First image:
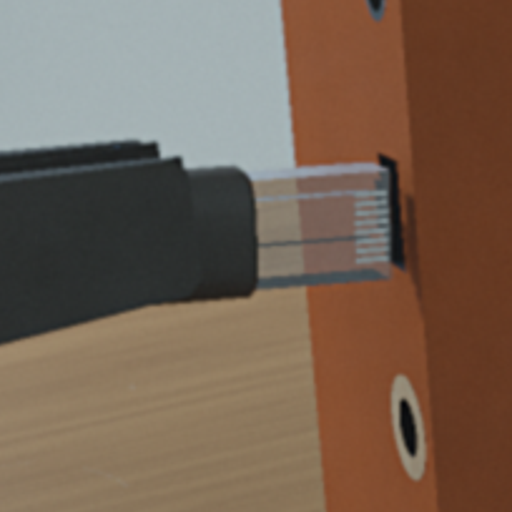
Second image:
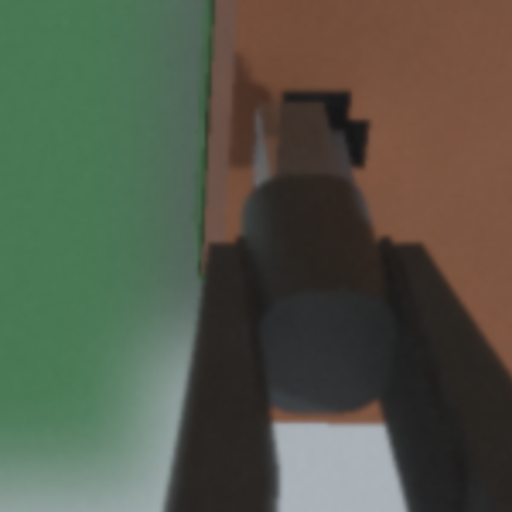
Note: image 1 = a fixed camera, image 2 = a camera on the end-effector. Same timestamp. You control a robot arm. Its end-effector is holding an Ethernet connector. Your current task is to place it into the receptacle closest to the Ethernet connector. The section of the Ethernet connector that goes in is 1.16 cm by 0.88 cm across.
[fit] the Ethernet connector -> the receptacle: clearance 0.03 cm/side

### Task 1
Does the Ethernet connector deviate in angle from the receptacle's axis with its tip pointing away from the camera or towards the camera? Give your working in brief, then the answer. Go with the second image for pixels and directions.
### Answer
If it were straight, the Ethernet connector would be seen about 28° from end-on
It's seen about 32° from end-on
Its tail end leans 32 - 28 = 4° away from the camera, so its tip points towards the camera
Final answer: towards
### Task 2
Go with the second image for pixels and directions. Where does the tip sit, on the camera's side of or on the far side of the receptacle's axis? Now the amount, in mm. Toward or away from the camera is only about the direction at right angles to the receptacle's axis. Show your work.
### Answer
The second image: tip at (286, 150), receptacle at (312, 143)
The first image: tip at (382, 220), receptacle at (391, 212)
Let g be the gap along the axis, d the offset away from the second image's camera, and s the offset to the right in the second image
s ≈ -2.7 mm
In the second image it looks 0.0 mm out along the axis: 0.47 g + 0.88 d + 0.02 s = 0.0
In the first image it looks 1.1 mm out along the axis: 0.96 g + 0.02 d + 0.28 s = 1.1
Solving: g = 2.0 mm, d = -1.0 mm
Final answer: camera's side, 1.0 mm
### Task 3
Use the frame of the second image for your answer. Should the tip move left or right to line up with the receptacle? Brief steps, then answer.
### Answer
Tip at (286, 150), receptacle at (312, 143)
Gap along the axis ≈ 1.9 mm
Pushed straight in, it lands at (284, 142)
Its miss has a component of 26.3 px left
Scale that way ≈ 9.66 px/mm
Offset = 26.3 / 9.66 = 2.7 mm
Final answer: right
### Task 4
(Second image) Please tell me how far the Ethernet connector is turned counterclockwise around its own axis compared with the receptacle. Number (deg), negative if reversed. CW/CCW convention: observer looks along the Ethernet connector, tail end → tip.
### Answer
1
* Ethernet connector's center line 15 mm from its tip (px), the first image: (246, 230)
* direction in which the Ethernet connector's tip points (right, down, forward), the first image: [0.98, -0.09, 0.20]
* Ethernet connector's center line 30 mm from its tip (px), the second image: (320, 332)
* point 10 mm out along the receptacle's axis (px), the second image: (323, 190)
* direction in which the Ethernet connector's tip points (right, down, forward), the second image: [-0.01, -0.55, 0.84]
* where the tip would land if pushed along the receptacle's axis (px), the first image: (399, 217)
